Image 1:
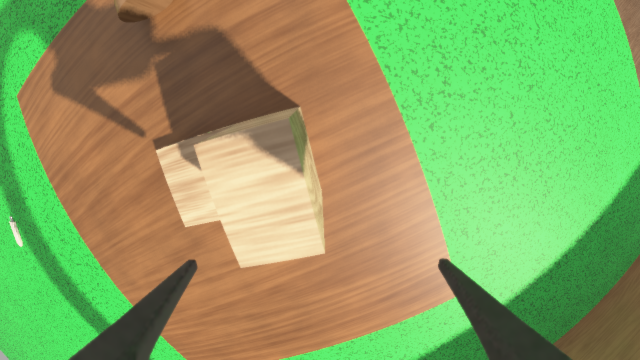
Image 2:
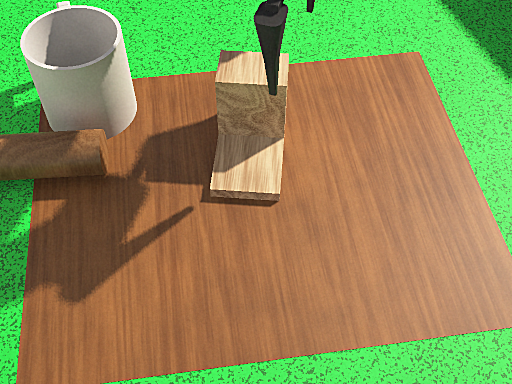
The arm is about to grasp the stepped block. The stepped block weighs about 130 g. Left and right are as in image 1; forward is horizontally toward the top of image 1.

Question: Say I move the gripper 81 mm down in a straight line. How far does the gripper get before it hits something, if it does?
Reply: About 70 mm
